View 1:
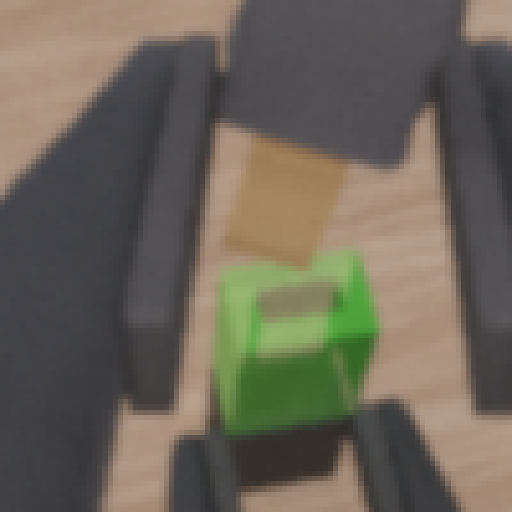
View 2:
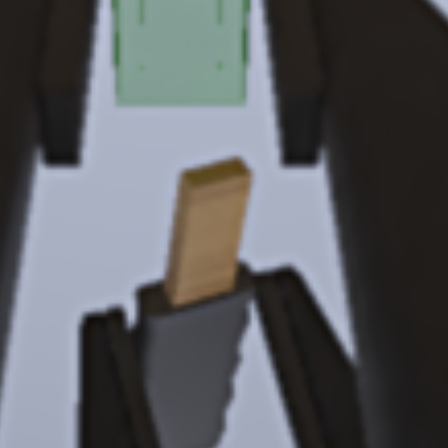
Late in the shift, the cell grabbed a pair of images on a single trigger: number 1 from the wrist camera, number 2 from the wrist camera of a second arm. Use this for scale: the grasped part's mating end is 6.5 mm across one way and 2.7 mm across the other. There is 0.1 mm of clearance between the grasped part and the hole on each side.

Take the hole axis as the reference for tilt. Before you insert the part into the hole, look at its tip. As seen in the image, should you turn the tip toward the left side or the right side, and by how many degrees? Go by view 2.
The left side, 5.8 degrees

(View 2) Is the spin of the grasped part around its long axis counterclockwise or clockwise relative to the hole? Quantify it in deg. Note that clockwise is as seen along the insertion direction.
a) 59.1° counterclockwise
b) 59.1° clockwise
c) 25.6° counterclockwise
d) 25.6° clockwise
d

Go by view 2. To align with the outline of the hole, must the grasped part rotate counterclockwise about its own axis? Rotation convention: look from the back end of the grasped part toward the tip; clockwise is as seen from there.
Yes

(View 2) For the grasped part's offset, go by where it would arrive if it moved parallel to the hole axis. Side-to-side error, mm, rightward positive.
3.4 mm

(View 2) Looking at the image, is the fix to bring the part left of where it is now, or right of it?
The fix is to bring it left.

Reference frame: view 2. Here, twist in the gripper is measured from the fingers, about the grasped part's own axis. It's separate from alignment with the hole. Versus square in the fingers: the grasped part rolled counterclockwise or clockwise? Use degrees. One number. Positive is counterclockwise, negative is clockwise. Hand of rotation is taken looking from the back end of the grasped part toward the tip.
-11.7

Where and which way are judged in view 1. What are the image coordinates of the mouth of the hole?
[300, 300]

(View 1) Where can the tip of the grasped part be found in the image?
[268, 245]

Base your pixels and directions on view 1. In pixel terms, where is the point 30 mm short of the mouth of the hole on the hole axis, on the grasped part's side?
[340, 91]

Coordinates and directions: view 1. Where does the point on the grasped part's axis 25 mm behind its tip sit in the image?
[338, 42]

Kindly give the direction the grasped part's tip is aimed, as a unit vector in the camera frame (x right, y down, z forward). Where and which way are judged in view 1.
[-0.20, 0.68, 0.71]

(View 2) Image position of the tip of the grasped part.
[217, 171]

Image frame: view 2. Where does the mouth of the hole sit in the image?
[180, 79]

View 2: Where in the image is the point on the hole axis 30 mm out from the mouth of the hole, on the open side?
[180, 301]

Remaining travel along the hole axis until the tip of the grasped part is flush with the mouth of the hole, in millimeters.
11.0 mm

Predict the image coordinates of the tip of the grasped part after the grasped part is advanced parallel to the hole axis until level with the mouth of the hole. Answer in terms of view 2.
[219, 81]

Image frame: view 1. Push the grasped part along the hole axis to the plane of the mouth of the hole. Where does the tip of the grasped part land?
[258, 310]

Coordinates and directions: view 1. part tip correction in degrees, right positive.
5.3

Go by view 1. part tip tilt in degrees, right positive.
-5.3
